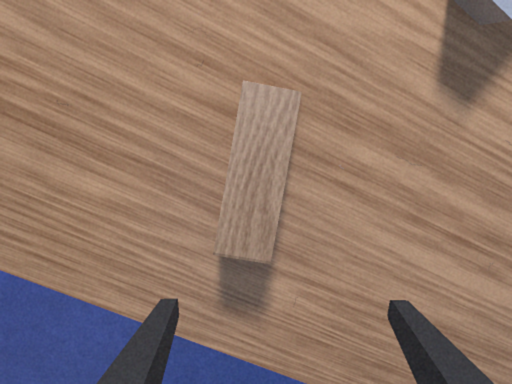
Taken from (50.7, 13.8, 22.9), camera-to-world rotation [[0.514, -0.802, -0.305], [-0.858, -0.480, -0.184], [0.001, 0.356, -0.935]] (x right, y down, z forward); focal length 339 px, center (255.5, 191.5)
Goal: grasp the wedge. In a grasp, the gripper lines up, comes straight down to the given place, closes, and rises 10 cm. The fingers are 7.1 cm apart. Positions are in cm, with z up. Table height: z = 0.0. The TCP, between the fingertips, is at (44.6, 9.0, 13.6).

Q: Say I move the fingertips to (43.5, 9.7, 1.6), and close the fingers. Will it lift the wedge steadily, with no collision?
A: Yes.

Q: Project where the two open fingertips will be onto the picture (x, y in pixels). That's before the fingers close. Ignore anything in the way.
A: (199, 194) and (305, 195)

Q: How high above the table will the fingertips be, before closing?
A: 1.6 cm

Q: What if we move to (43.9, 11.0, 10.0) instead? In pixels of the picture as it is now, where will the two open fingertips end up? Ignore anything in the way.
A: (149, 243) and (313, 244)

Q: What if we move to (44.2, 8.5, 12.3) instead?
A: (195, 298) and (382, 298)

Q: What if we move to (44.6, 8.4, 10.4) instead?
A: (207, 263) and (373, 264)

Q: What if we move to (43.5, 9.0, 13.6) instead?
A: (164, 329) and (367, 330)

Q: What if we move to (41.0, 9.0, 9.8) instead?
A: (161, 306) and (310, 306)

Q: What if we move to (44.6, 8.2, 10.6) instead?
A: (210, 266) and (377, 267)
